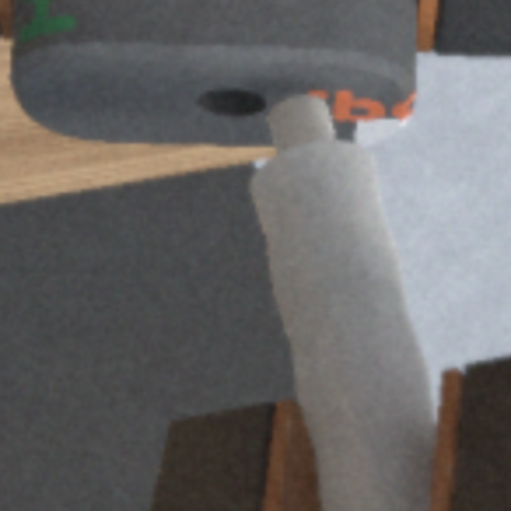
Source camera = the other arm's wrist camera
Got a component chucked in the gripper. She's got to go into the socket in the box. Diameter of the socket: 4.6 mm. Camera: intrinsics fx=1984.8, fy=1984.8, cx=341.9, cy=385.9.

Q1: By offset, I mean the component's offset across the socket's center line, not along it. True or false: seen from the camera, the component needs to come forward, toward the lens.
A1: False
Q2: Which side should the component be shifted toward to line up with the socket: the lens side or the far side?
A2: the far side
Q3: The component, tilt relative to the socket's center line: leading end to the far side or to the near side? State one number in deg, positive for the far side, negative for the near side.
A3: 9.5
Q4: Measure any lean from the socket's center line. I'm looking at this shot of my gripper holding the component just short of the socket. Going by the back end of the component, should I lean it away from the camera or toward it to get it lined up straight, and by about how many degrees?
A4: Away from the camera, 9.5°
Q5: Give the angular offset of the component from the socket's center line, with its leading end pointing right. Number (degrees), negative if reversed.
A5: -12.7
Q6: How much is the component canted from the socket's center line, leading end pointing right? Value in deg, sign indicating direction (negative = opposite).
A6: -12.7
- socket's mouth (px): [231, 103]
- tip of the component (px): [297, 111]
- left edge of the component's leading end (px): [267, 116]
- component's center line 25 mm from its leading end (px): [380, 455]
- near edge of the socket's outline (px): [231, 89]
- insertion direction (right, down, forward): [0.02, -0.96, 0.26]
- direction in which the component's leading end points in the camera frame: [-0.21, -0.89, 0.40]
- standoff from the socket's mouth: 2.0 mm
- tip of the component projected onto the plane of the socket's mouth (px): [298, 84]
